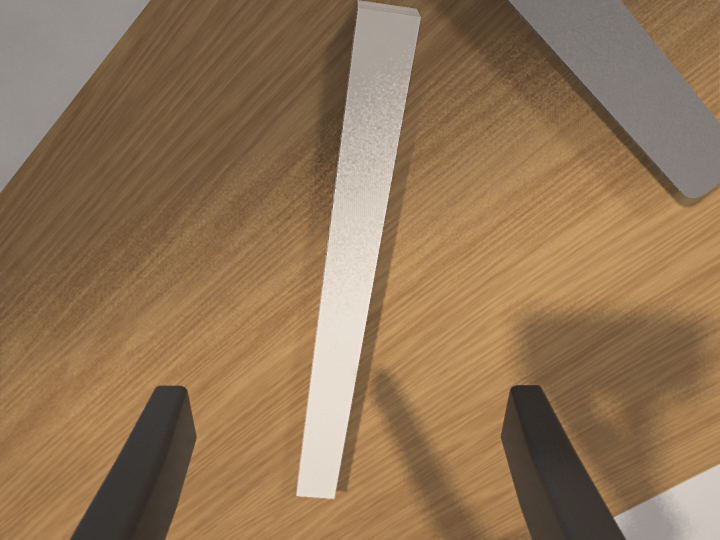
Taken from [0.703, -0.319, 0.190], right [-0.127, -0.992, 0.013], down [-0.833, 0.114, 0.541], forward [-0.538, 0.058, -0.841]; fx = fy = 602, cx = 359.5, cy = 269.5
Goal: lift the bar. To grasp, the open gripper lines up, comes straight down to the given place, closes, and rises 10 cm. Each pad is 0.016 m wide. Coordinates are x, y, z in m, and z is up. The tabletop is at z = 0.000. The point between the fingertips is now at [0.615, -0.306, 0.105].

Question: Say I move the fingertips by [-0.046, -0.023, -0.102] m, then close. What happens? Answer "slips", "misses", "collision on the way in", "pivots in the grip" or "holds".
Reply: collision on the way in

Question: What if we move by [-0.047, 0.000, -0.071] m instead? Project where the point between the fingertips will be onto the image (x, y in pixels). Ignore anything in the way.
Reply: [368, 357]

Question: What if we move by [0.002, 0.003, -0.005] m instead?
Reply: [332, 389]

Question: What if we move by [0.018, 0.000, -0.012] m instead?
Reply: [337, 304]

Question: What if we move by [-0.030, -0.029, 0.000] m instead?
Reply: [498, 496]

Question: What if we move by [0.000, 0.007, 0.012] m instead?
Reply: [312, 464]

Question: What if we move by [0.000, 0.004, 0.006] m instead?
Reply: [326, 438]
